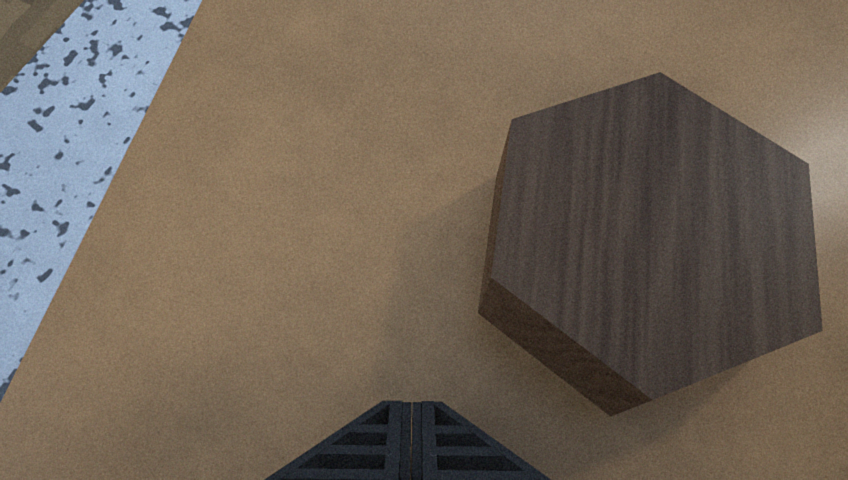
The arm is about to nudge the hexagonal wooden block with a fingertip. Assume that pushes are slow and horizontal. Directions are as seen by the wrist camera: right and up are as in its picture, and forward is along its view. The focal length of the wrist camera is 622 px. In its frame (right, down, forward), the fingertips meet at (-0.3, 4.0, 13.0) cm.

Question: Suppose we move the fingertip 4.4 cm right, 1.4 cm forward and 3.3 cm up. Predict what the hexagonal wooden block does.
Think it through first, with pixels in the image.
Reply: The push goes from (411, 432) to (602, 273).
In the image, it goes mostly right.
The center of mass is at (635, 241). Projected to the push's height, it's at (625, 253).
The push's line passes through the center of mass.
Pushing right, through the center of mass, slides it with almost no turn.
Answer: It slides along with almost no turn.
